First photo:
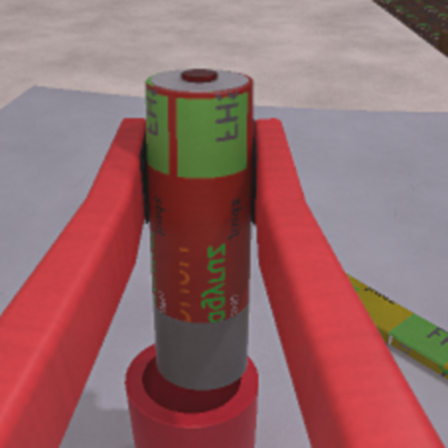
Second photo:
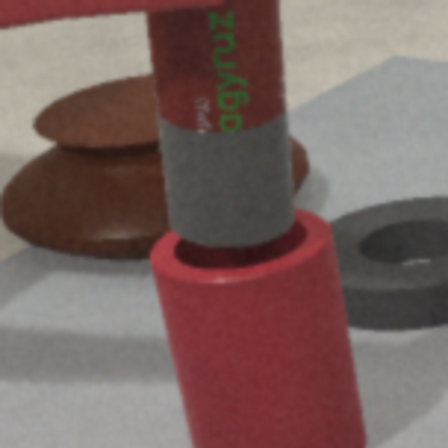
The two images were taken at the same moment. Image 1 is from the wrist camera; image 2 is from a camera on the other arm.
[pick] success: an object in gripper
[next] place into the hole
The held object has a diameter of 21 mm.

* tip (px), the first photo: (201, 362)
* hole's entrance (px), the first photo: (191, 377)
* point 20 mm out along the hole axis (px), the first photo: (189, 320)
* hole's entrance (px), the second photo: (240, 241)
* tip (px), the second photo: (232, 221)
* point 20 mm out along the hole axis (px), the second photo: (218, 127)
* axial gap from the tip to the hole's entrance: 4.8 mm
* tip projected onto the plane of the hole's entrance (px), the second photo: (238, 247)
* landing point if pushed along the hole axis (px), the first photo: (202, 375)
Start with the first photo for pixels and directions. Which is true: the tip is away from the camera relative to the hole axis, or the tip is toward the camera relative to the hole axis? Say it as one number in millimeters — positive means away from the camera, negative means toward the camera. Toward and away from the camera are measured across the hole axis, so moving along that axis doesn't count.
0.8
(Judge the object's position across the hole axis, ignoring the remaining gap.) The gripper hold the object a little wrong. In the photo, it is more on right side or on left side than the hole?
Right side
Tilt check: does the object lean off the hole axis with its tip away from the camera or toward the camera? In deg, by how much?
toward, 6.8°
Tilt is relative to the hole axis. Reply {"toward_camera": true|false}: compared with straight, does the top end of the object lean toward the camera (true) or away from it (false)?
{"toward_camera": false}
